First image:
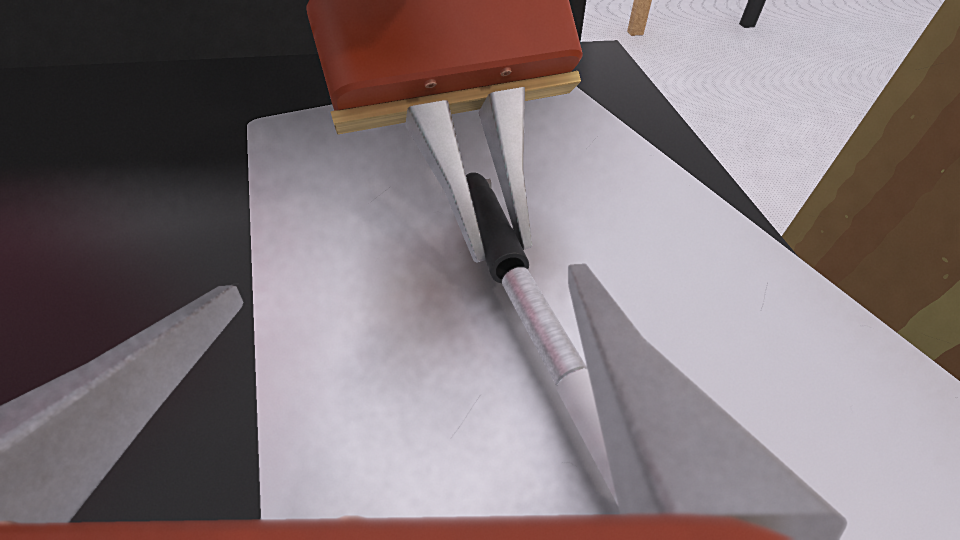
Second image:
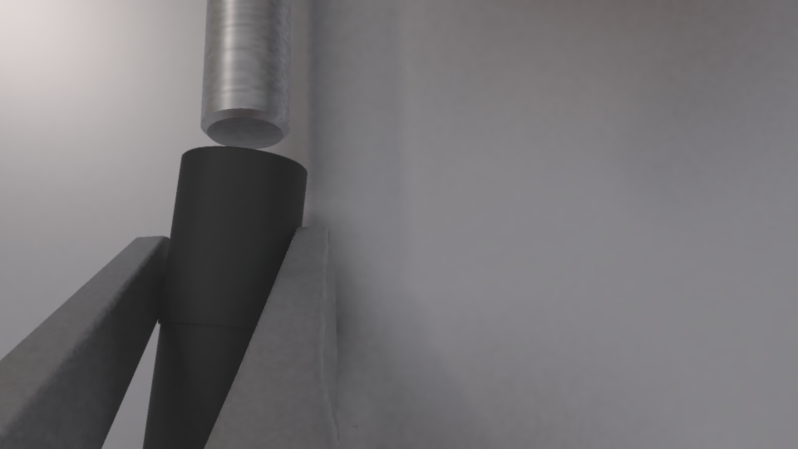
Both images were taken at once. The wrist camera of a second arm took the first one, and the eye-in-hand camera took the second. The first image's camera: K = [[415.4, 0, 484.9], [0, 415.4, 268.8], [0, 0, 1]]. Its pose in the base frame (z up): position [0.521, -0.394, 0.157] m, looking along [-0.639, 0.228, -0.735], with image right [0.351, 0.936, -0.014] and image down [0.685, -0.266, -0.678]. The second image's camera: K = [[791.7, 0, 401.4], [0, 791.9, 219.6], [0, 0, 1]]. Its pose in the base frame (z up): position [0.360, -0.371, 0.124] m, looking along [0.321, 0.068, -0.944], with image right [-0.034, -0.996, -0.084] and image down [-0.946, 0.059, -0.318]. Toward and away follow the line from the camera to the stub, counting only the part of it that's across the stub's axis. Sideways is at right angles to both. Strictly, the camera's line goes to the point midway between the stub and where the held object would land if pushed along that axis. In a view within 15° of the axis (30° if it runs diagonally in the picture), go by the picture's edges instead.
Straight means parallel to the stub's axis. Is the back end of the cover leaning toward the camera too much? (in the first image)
No
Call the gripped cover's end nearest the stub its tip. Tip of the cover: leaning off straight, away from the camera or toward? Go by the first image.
Toward
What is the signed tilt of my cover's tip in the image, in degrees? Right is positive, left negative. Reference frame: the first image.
-4°
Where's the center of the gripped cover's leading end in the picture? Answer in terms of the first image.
[510, 269]
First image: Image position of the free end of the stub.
[514, 276]
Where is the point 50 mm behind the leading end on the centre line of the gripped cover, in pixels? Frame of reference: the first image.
[484, 210]
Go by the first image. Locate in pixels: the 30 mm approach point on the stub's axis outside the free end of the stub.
[490, 233]
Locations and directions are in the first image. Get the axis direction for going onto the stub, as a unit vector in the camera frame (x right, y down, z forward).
[0.35, 0.68, -0.64]
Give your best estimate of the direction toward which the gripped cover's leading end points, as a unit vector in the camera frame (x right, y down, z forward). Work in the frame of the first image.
[0.23, 0.63, -0.74]
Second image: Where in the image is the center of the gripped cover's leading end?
[245, 164]
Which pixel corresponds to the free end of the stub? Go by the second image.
[245, 134]
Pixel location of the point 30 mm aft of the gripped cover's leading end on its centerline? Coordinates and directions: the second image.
[219, 372]
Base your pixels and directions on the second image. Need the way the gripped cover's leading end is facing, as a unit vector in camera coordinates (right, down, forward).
[0.08, -0.98, 0.21]
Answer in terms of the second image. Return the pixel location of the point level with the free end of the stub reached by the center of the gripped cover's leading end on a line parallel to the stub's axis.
[246, 134]
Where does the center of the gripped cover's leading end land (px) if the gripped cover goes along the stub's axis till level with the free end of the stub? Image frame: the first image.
[514, 276]
